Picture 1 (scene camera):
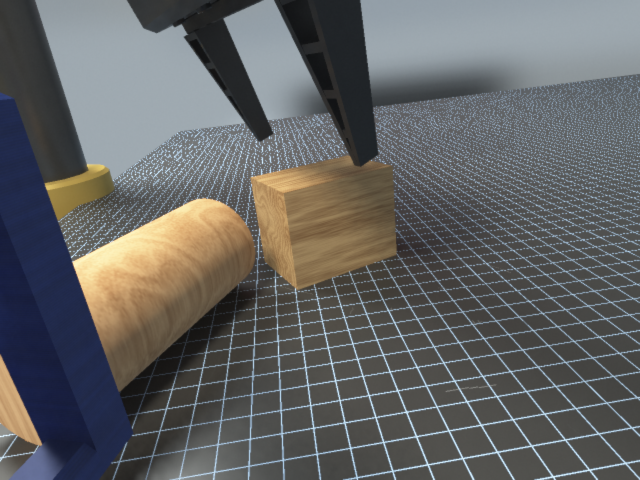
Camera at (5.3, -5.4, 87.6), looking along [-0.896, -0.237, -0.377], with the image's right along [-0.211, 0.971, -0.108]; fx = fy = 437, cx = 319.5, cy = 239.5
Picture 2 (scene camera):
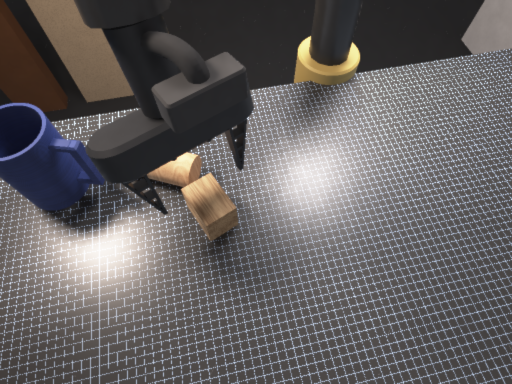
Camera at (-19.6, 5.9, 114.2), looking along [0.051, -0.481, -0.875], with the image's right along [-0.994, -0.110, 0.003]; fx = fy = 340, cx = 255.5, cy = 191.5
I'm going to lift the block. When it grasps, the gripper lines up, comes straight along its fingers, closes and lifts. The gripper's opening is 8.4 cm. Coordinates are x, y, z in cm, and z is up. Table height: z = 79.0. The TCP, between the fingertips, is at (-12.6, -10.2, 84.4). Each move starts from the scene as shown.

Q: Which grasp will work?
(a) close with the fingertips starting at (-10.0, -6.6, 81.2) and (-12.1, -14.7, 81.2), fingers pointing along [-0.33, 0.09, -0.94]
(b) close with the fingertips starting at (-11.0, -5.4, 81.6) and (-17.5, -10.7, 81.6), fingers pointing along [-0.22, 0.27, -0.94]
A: (b)

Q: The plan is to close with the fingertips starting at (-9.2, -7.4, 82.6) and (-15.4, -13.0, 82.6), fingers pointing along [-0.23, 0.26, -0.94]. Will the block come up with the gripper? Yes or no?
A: Yes

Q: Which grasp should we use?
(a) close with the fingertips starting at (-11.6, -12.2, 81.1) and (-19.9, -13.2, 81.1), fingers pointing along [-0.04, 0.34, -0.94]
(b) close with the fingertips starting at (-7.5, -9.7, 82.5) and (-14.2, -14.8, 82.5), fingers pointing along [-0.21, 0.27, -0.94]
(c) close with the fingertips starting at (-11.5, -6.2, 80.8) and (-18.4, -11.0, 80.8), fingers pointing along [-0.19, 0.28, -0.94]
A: (c)

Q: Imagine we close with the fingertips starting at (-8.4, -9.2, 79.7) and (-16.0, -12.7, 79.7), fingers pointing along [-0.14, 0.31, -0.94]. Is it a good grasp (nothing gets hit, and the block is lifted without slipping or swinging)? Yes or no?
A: Yes

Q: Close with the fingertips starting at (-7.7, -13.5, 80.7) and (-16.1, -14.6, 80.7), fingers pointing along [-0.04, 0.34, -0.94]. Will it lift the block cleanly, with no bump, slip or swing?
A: No.

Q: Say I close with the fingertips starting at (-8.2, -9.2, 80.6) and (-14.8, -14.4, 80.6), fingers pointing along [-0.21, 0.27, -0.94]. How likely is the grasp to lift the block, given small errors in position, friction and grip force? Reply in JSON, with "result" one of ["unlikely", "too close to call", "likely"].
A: {"result": "likely"}

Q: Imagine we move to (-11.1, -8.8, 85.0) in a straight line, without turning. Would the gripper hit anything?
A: No

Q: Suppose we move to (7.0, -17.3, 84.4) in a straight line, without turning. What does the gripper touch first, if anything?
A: The mug
